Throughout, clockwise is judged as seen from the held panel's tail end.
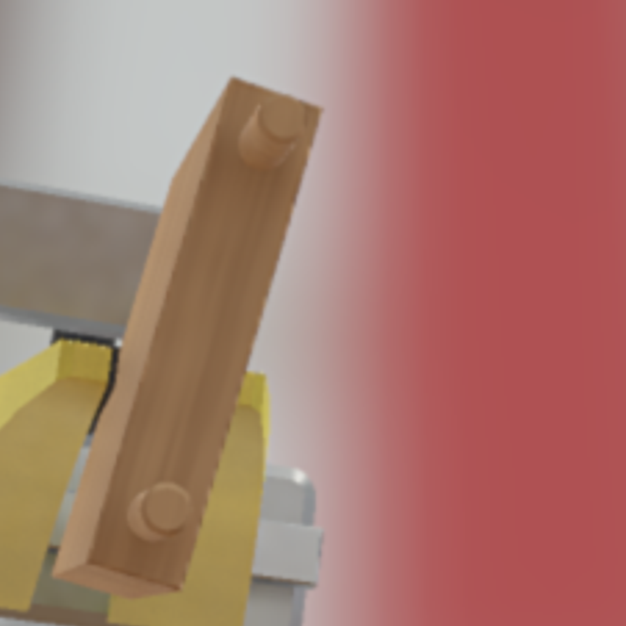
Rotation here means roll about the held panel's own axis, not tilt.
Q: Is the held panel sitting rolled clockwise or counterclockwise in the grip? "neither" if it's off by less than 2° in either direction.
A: Counterclockwise
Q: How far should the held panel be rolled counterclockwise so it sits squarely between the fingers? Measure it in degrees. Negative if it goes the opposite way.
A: -8
